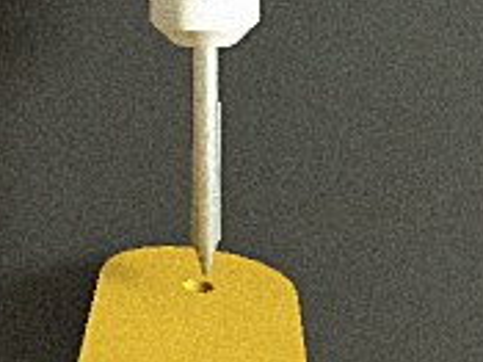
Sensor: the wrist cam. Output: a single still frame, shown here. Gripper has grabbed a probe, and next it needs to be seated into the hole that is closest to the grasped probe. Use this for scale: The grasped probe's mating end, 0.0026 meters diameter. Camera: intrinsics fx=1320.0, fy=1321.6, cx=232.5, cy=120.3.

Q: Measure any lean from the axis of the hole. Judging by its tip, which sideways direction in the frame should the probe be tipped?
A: Left

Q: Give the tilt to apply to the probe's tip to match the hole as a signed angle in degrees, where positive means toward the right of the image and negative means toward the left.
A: -8°

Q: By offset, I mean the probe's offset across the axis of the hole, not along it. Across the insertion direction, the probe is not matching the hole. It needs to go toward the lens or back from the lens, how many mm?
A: Back from the lens, 4 mm.

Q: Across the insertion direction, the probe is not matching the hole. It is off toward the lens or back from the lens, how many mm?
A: Toward the lens, 4 mm.
